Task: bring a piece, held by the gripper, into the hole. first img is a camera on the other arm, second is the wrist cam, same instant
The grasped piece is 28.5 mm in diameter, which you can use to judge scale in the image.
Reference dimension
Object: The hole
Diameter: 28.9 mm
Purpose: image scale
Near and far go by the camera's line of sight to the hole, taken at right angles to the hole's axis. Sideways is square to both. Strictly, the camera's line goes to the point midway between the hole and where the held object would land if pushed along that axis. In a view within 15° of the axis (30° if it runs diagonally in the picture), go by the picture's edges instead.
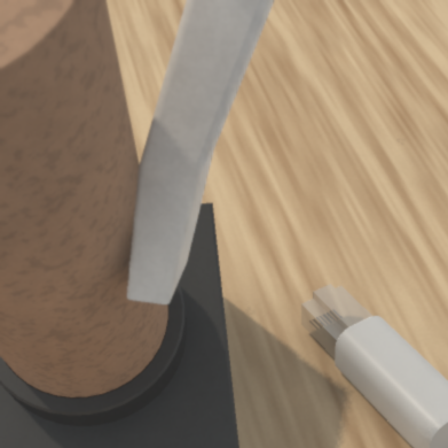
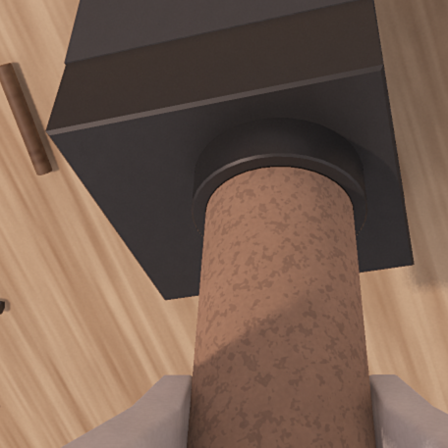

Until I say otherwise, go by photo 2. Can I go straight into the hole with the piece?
Yes. It's lined up and straight, so slide it straight in.
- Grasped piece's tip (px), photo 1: [82, 314]
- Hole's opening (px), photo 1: [82, 315]
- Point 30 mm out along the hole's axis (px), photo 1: [51, 249]
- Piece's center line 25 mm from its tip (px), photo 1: [56, 261]
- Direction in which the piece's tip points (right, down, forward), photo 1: [-0.14, 0.35, 0.93]
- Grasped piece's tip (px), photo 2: [279, 217]
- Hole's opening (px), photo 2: [279, 216]
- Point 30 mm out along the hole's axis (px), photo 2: [281, 356]
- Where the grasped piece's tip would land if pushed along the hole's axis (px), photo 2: [279, 216]
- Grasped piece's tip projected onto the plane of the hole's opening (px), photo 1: [82, 315]
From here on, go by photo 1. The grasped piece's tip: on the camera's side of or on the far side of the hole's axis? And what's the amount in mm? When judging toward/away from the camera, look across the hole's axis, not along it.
0.0 mm
